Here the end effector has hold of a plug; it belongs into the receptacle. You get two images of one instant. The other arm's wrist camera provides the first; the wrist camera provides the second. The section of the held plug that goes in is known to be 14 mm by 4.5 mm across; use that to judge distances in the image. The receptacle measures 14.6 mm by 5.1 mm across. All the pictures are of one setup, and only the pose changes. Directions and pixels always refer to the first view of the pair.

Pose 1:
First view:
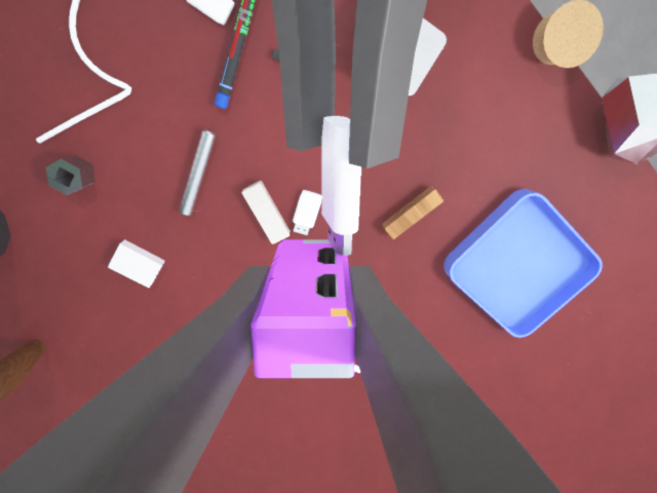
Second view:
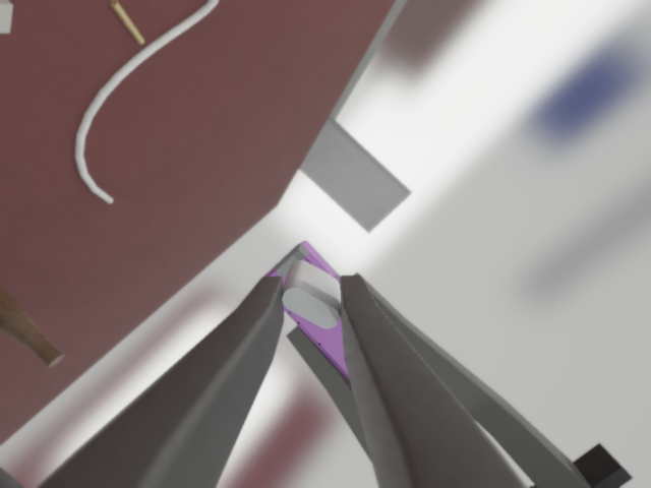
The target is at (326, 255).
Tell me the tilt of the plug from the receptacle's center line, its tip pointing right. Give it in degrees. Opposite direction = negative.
-1
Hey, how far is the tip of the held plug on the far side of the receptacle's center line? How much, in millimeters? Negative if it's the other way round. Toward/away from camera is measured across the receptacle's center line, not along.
4.9
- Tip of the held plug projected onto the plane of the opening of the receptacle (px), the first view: (338, 250)

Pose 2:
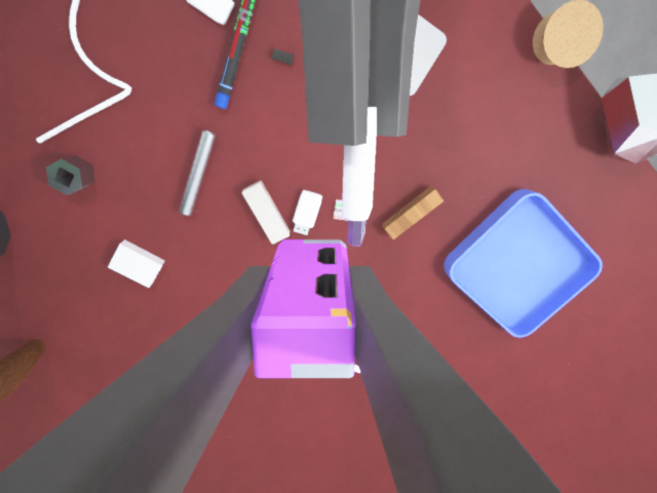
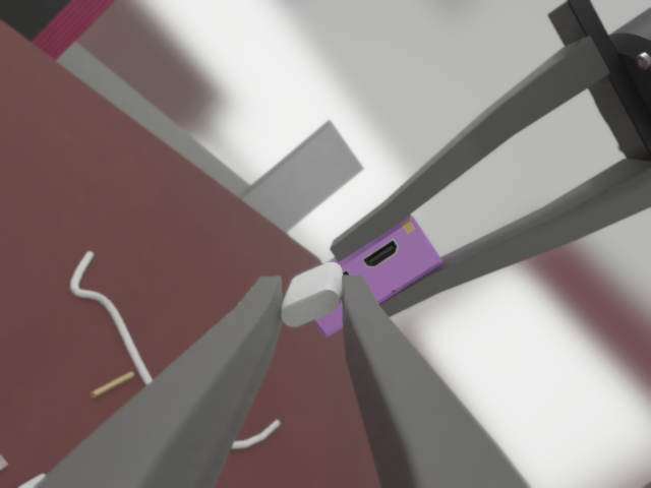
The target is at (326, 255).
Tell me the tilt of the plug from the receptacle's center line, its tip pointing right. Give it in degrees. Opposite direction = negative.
-1
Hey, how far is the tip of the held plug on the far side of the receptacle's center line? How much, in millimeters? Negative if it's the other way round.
2.1
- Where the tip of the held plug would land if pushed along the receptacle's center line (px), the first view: (355, 253)

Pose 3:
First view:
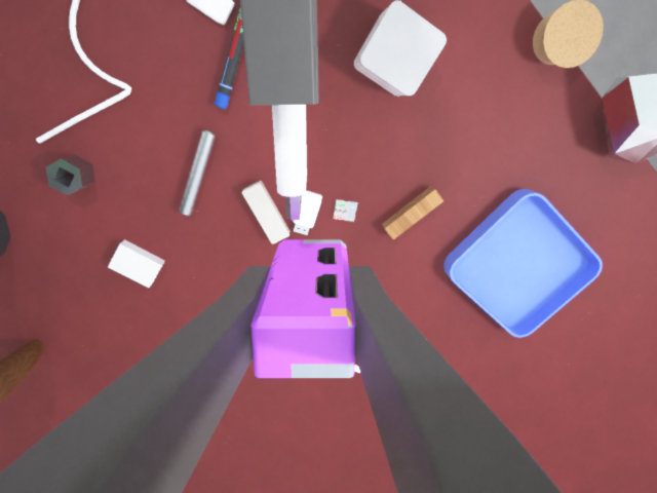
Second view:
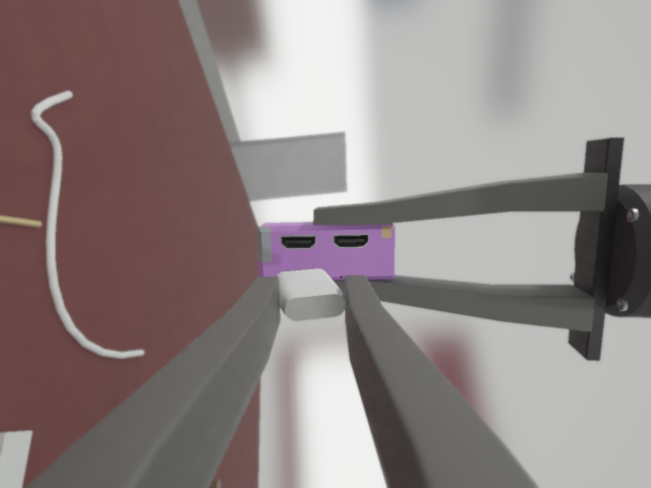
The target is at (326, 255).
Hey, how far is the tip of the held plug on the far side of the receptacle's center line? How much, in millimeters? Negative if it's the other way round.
-0.1
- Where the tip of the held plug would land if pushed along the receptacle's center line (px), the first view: (295, 256)

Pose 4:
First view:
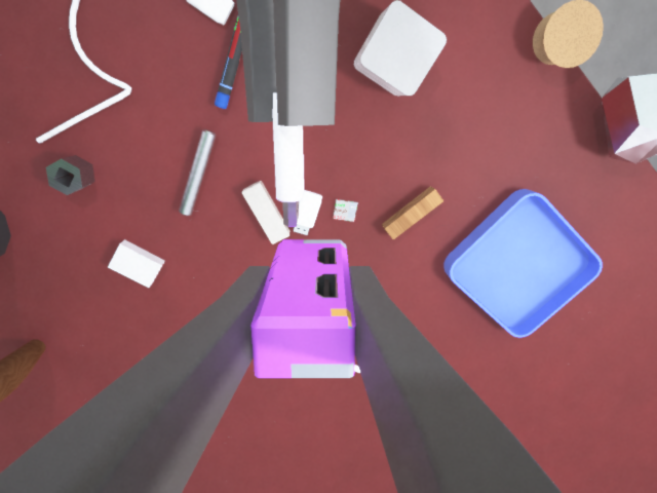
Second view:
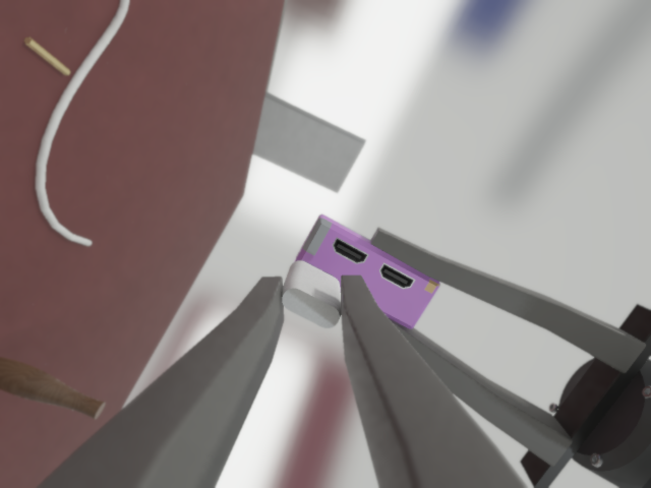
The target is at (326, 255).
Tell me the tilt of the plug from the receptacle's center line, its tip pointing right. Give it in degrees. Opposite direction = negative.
0
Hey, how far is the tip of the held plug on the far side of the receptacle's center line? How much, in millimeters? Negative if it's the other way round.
10.0
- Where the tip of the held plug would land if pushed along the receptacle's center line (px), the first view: (292, 246)

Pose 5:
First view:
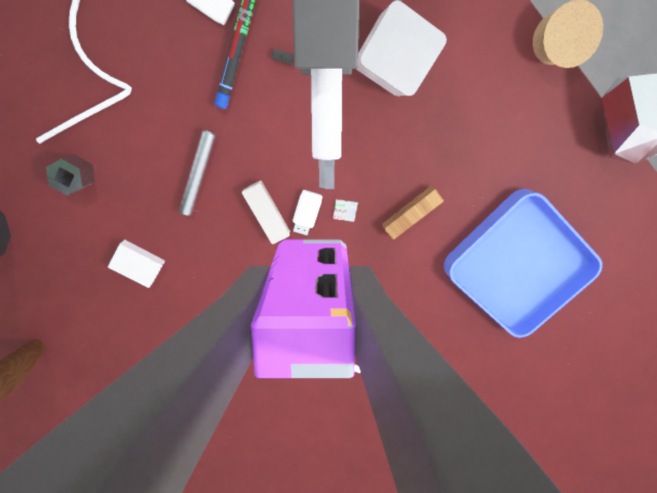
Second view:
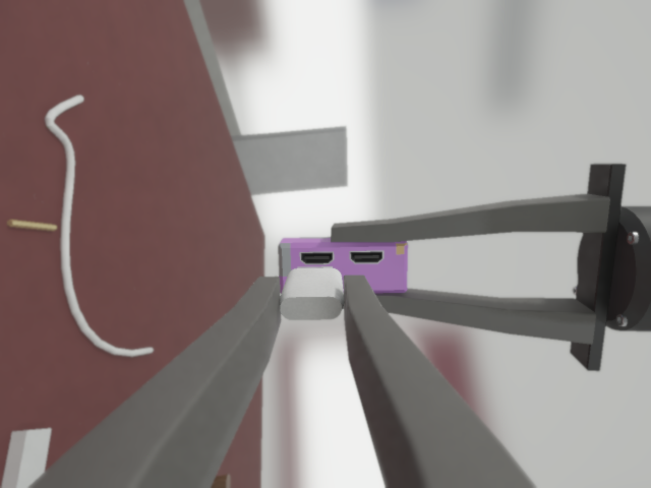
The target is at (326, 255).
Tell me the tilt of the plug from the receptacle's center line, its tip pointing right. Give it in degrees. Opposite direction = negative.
0
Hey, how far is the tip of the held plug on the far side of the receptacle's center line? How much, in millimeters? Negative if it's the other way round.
0.0
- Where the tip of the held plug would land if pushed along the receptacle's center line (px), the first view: (326, 255)
